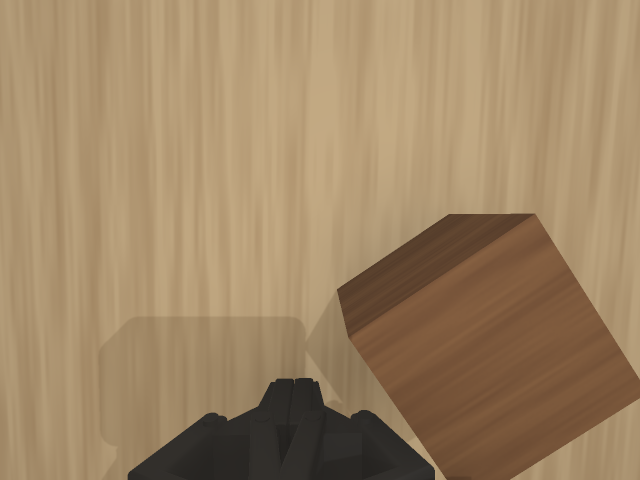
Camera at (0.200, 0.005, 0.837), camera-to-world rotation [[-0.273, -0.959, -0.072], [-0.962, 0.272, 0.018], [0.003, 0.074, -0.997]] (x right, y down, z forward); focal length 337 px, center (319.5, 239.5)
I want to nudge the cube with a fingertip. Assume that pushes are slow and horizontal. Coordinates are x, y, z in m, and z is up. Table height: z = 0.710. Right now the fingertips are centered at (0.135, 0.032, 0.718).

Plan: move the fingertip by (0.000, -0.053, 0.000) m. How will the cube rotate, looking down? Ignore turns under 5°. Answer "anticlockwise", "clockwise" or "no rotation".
anticlockwise
